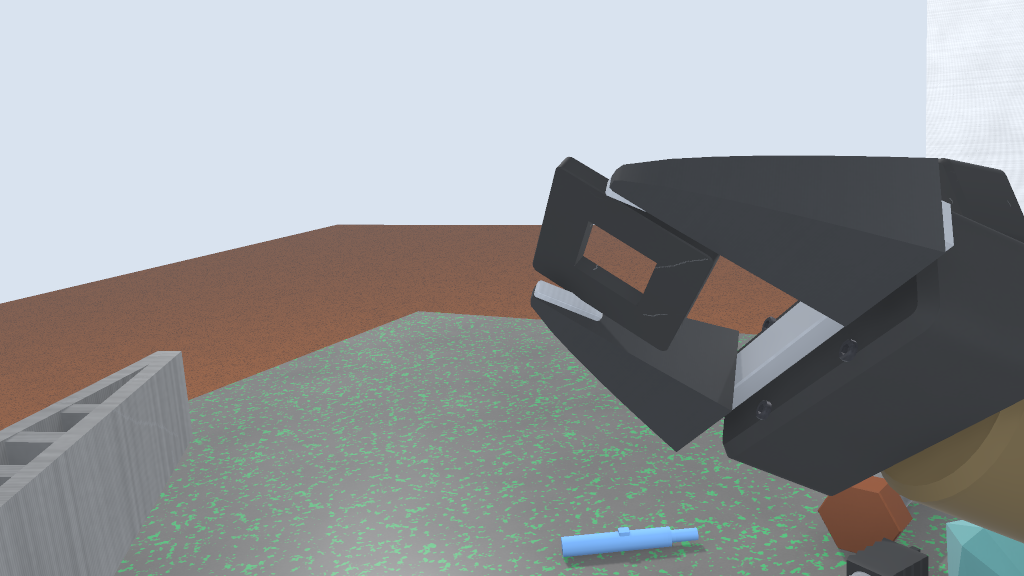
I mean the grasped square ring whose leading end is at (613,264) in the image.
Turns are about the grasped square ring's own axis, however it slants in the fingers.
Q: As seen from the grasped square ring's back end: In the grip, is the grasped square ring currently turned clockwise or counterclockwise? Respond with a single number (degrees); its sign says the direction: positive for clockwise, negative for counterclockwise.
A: 11
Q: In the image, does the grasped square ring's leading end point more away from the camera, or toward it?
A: toward
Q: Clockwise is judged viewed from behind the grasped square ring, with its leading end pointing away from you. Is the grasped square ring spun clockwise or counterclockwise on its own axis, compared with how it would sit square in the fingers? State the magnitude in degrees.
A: 11 deg clockwise
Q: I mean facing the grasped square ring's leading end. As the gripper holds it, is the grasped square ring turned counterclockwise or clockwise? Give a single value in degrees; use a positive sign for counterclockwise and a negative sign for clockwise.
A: 11
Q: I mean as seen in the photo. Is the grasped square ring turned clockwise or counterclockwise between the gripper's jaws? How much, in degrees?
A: 11 deg counterclockwise
